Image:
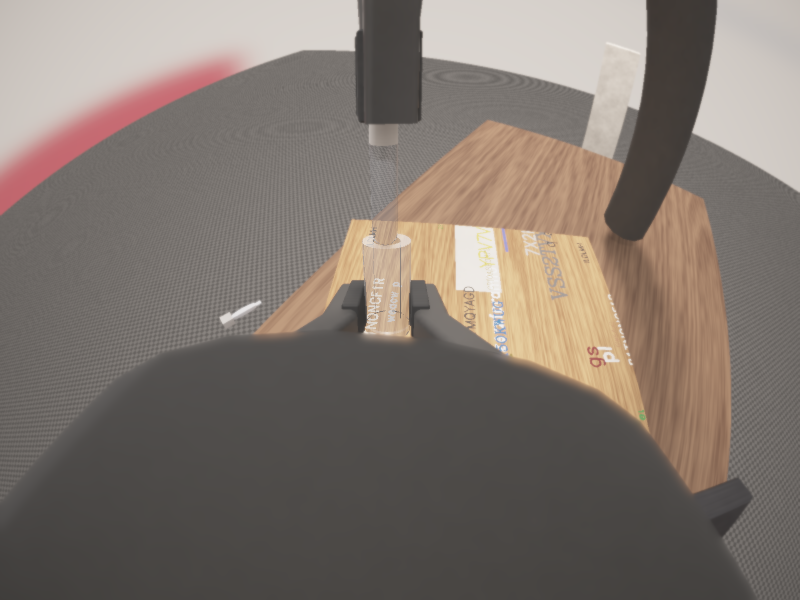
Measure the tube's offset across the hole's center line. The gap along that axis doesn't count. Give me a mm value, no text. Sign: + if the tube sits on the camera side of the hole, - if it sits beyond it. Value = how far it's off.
4
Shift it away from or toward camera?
Away
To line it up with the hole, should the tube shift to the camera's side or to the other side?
the other side
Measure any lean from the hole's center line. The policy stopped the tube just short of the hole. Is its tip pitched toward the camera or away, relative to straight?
Its tip is pitched away from the camera.
